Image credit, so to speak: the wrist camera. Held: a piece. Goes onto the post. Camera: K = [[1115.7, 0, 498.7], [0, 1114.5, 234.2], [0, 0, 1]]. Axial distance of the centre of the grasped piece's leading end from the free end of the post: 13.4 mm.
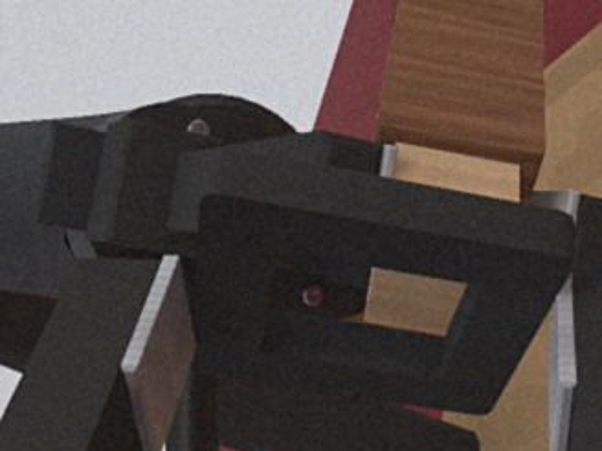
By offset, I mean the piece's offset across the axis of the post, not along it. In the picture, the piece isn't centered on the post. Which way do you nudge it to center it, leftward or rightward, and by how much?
Rightward, 9 mm
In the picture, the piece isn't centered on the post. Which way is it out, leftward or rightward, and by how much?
Leftward, 9 mm
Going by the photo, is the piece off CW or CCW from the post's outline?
It's off 2° CW.
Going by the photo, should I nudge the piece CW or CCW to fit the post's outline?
Nudge it 2° CCW.
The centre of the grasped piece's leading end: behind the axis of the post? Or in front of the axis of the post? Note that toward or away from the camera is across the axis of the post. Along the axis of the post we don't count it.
In front
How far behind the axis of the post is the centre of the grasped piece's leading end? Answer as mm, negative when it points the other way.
-14
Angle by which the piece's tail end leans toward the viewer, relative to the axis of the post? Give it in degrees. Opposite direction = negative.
-13
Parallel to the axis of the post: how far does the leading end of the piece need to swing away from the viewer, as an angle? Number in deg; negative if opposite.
+13
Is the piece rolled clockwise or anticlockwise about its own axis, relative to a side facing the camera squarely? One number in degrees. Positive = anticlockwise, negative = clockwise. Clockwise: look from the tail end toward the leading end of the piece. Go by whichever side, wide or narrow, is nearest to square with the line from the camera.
-5
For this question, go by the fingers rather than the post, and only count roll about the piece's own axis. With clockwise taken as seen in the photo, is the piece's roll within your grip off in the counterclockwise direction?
No
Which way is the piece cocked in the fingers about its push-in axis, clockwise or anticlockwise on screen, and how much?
clockwise, 13°
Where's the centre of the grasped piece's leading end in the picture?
(371, 275)
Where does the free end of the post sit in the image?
(438, 287)
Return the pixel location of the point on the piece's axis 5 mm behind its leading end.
(367, 309)
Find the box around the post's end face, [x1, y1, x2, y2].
[363, 226, 518, 342]
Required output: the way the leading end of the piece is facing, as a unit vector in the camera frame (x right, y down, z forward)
[0.04, -0.81, 0.58]
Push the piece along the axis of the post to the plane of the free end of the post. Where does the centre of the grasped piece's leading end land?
(382, 207)
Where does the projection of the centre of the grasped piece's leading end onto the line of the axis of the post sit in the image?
(432, 357)
